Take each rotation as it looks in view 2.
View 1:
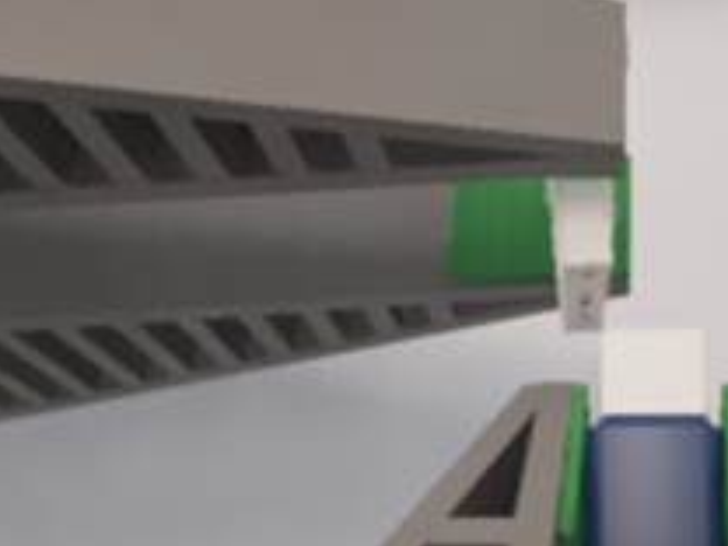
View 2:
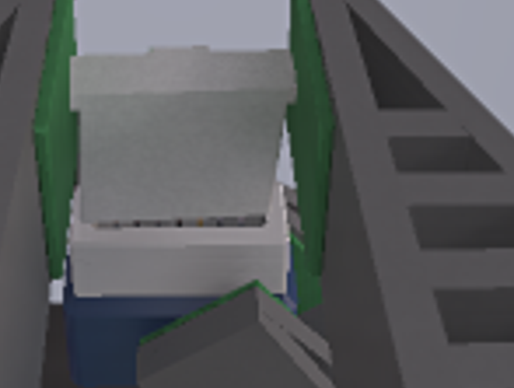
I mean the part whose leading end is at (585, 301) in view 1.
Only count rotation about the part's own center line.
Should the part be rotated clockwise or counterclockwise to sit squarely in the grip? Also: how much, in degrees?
clockwise, 5 degrees
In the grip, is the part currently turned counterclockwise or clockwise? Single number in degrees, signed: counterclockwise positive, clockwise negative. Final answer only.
5
